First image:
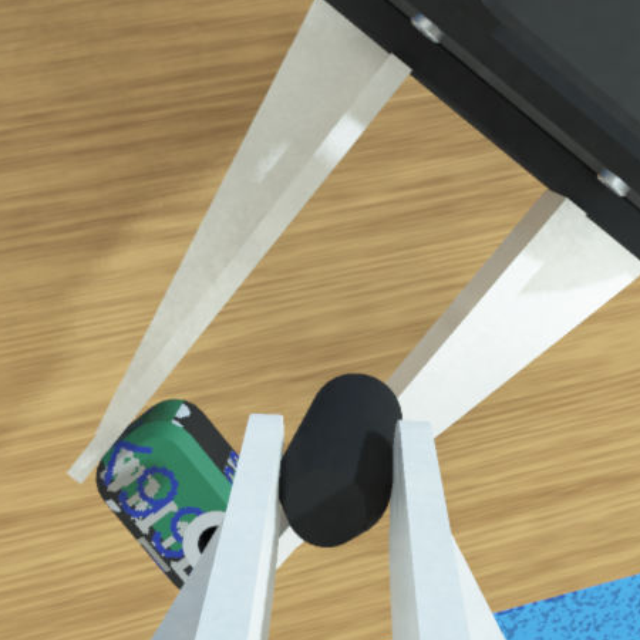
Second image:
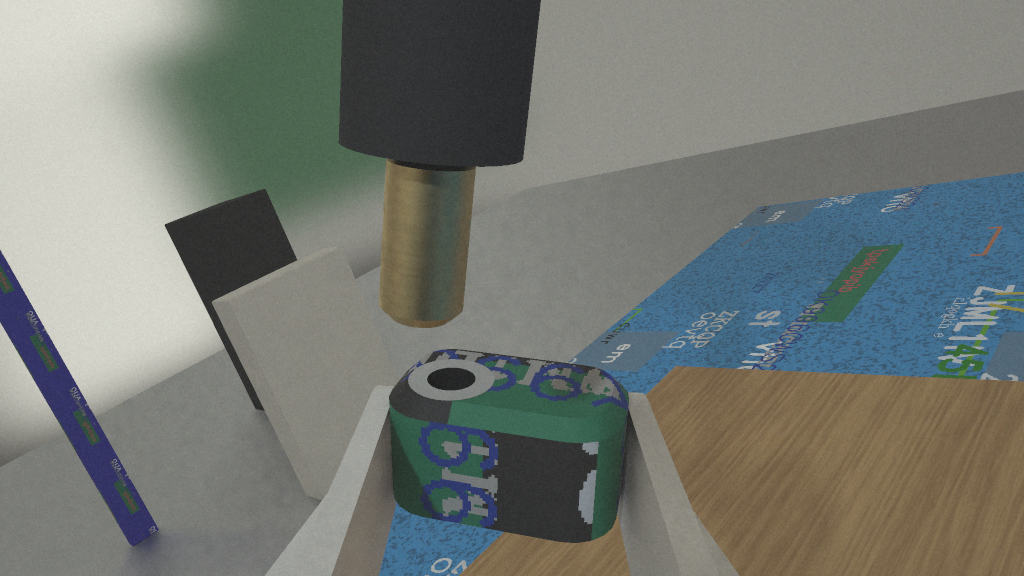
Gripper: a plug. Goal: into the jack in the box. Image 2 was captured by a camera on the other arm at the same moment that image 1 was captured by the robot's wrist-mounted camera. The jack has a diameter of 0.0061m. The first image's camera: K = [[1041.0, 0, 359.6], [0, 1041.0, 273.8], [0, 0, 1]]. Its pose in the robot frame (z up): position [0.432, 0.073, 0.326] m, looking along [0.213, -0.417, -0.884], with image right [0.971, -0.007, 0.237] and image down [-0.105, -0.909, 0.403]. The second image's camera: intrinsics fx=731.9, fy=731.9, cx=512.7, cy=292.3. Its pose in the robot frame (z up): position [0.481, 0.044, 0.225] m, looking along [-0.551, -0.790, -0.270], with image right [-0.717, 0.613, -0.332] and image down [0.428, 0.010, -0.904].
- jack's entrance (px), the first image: [217, 544]
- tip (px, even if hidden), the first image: [363, 397]
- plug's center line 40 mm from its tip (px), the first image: [329, 497]
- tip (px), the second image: [420, 316]
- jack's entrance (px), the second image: [451, 378]
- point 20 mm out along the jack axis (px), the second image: [449, 225]
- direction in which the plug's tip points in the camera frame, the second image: [-0.11, 0.94, 0.32]
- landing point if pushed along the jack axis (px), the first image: [360, 357]

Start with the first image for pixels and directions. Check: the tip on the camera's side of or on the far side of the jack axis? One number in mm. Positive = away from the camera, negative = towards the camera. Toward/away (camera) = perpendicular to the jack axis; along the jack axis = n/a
-33

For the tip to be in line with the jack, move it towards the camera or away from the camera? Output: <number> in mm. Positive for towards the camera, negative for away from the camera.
-33

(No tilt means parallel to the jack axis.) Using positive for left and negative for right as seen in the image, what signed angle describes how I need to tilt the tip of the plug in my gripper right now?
5.6°

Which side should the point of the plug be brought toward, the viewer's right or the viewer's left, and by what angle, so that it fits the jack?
The viewer's left, 5.6°

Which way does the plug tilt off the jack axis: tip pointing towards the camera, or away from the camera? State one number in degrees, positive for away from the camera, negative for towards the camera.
0.1

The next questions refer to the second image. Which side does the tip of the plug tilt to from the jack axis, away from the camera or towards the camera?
towards

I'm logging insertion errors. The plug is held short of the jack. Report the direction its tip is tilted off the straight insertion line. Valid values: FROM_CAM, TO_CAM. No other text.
TO_CAM
